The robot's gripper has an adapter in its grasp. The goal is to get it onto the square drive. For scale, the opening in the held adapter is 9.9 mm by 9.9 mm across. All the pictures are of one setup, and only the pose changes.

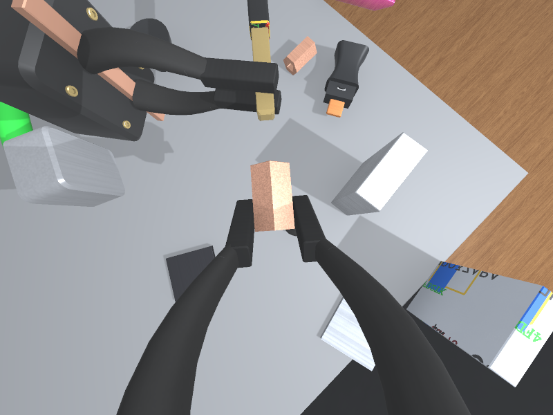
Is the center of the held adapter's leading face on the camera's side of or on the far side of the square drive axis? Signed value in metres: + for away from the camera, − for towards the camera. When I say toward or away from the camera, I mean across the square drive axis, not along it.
0.0000
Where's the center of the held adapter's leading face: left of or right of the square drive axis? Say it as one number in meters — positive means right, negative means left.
0.0000
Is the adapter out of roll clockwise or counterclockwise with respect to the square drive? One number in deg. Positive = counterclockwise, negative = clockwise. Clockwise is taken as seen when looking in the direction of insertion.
0
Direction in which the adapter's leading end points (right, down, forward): [-0.08, -0.99, 0.08]

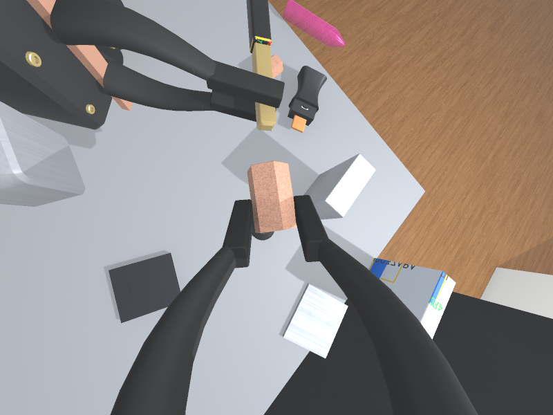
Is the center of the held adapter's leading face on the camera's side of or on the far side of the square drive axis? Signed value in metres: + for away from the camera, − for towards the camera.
-0.0080
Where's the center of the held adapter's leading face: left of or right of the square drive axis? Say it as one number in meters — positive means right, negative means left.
-0.0014
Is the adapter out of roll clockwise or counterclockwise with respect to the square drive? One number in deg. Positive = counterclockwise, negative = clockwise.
0
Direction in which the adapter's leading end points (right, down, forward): [-0.14, -0.99, 0.06]

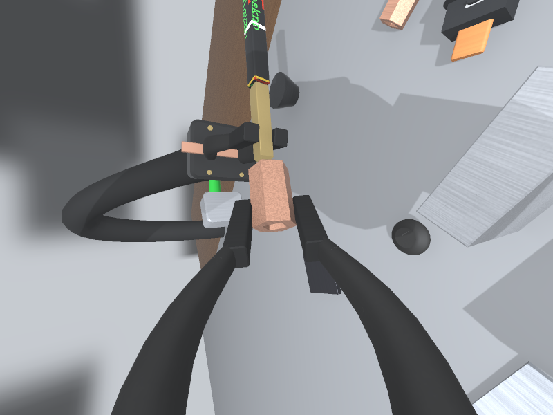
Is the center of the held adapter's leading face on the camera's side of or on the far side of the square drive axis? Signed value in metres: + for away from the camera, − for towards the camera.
-0.0124
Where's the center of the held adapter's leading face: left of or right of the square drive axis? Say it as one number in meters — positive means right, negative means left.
0.0025
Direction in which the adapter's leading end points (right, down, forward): [-0.11, -0.93, 0.35]
